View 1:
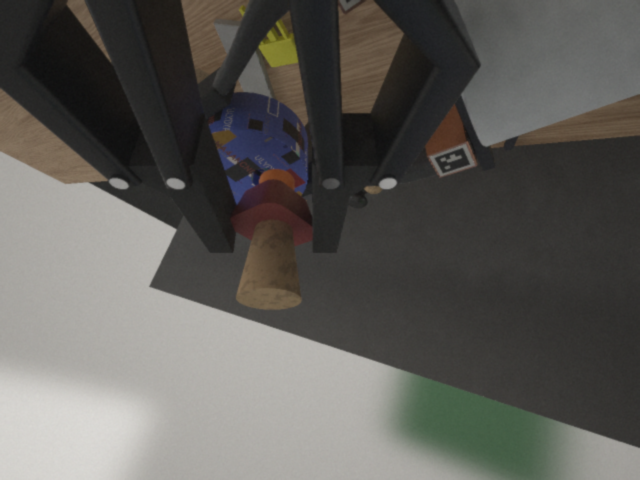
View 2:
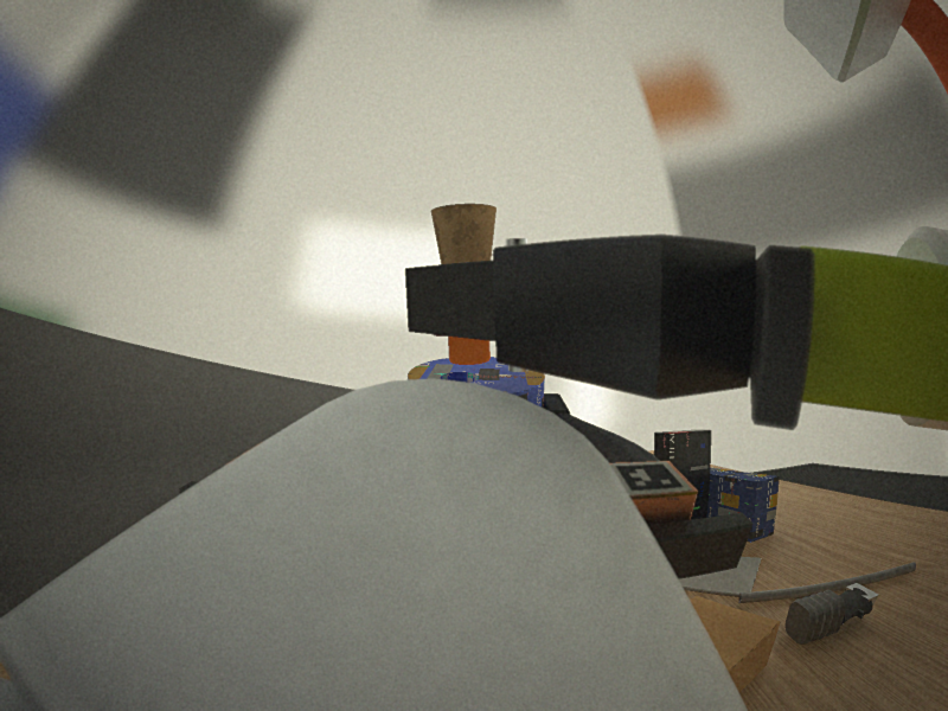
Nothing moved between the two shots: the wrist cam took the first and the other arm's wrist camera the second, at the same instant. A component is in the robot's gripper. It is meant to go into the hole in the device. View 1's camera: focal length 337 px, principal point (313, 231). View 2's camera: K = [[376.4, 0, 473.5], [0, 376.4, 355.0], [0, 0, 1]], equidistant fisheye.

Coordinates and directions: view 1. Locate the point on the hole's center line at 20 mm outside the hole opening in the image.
(263, 213)
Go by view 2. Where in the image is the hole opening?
(459, 377)
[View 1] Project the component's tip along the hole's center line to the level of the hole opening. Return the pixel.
(278, 163)
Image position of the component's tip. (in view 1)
(277, 179)
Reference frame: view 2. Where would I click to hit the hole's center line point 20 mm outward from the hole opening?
(459, 327)
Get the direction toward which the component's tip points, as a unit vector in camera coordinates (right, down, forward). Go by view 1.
[0.00, -0.86, 0.50]
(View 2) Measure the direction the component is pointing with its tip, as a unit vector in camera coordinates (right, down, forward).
[0.04, 0.98, 0.21]
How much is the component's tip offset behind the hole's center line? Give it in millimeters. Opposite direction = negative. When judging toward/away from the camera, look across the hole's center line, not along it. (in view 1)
-11.7
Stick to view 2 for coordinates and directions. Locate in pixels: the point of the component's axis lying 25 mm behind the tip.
(466, 290)
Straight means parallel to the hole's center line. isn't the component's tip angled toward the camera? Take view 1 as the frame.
yes
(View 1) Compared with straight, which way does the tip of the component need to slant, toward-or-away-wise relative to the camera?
Away from the camera
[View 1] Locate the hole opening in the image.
(267, 179)
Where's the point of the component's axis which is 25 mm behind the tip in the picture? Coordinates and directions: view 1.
(273, 229)
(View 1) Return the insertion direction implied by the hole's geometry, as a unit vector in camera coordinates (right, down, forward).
[0.00, -0.84, 0.55]
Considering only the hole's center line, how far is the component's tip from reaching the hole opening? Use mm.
10.1 mm
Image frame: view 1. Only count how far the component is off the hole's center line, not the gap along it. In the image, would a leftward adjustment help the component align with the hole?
Yes
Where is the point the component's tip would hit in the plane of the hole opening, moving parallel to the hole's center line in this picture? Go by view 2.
(469, 386)
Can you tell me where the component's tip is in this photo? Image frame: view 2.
(469, 360)
